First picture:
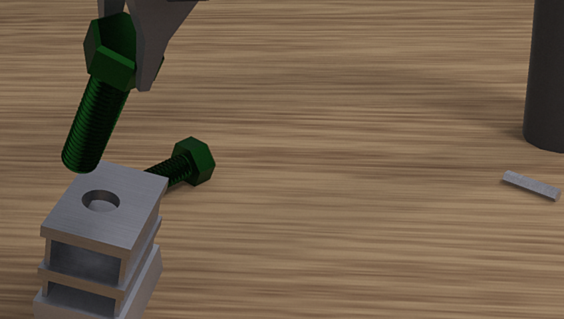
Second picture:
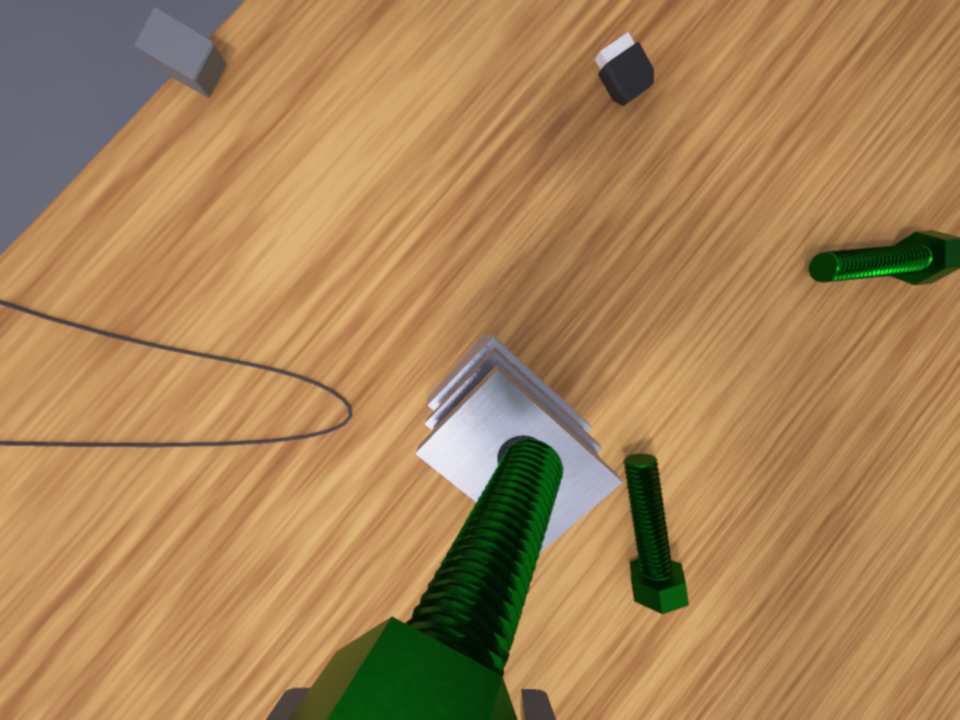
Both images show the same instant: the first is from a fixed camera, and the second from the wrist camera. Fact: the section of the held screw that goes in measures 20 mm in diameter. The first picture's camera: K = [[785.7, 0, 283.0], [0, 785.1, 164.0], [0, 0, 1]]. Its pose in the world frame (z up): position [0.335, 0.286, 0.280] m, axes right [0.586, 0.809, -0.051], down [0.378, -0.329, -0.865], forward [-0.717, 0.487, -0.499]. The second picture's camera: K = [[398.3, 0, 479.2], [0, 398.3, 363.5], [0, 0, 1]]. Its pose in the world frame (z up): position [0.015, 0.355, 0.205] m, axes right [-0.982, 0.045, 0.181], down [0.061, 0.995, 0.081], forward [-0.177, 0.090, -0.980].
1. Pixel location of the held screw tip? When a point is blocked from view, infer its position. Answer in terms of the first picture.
(79, 159)
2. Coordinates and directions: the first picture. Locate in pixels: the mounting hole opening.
(100, 200)
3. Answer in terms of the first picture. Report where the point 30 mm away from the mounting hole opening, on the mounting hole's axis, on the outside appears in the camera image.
(106, 155)
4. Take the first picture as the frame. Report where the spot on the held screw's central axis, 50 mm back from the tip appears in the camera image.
(104, 97)
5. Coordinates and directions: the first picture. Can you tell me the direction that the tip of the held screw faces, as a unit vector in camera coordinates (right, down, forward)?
[-0.42, 0.59, 0.69]
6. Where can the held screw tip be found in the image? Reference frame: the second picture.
(533, 464)
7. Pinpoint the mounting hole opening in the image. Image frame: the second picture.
(522, 458)
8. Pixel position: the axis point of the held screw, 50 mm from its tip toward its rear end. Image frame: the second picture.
(481, 585)
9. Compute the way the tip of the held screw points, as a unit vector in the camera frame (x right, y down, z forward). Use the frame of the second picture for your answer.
[0.35, -0.30, 0.89]
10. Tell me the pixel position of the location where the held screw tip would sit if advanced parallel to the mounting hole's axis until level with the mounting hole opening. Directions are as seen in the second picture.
(523, 425)
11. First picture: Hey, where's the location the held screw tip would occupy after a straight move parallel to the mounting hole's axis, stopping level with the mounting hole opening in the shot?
(75, 205)
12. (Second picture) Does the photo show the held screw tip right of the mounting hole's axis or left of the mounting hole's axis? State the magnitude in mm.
Right, 3.5 mm
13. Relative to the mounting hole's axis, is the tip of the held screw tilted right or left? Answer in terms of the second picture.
Right
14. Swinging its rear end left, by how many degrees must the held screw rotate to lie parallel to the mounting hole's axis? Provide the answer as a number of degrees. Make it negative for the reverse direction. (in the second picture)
-20
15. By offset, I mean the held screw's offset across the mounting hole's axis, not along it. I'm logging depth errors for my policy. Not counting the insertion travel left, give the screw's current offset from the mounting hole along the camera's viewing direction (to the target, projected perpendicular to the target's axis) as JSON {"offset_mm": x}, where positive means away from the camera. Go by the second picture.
{"offset_mm": -14.4}
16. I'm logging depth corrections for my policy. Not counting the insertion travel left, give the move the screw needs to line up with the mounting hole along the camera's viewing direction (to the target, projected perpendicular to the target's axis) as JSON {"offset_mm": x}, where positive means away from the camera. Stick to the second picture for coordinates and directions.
{"offset_mm": 14.4}
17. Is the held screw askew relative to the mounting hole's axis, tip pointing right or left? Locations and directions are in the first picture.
Left
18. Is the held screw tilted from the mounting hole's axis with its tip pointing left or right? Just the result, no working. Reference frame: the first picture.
Left
